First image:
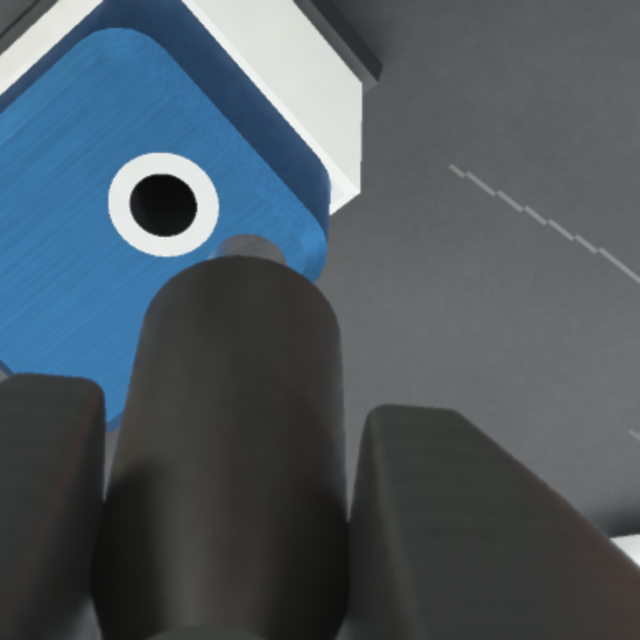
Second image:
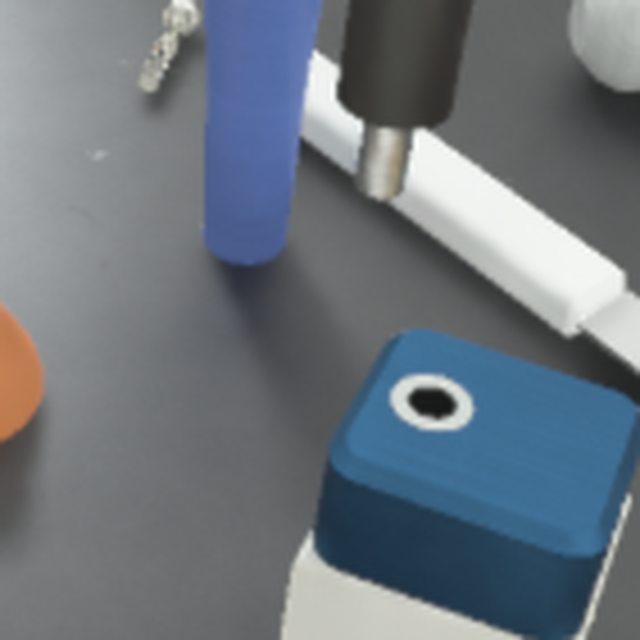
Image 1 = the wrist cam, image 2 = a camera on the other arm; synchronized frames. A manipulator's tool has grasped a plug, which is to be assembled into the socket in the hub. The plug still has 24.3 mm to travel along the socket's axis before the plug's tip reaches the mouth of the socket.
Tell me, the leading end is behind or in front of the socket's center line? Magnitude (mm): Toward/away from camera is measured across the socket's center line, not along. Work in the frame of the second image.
Behind, 3.5 mm
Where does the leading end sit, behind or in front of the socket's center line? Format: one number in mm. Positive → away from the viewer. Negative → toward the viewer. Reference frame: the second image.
3.5
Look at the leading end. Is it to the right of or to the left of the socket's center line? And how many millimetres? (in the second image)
Left, 10.4 mm
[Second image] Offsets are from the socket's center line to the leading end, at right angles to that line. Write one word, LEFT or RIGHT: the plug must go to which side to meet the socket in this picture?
RIGHT
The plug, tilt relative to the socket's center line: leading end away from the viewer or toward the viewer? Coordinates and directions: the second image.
Toward
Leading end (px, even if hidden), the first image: (247, 265)
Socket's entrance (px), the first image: (163, 205)
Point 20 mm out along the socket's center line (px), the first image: (128, 312)
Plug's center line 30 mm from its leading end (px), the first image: (223, 537)
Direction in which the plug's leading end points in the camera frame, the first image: [0.05, -0.54, 0.84]
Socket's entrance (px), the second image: (432, 402)
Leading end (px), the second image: (378, 191)
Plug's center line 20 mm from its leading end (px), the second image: (407, 21)
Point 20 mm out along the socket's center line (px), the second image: (463, 261)
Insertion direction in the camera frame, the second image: [-0.14, 0.79, 0.60]
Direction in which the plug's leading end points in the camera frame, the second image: [-0.14, 0.81, 0.57]
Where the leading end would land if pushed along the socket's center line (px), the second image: (347, 365)
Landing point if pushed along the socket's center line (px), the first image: (270, 138)
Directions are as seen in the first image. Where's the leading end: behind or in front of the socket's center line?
In front
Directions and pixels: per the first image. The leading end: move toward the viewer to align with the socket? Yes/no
No
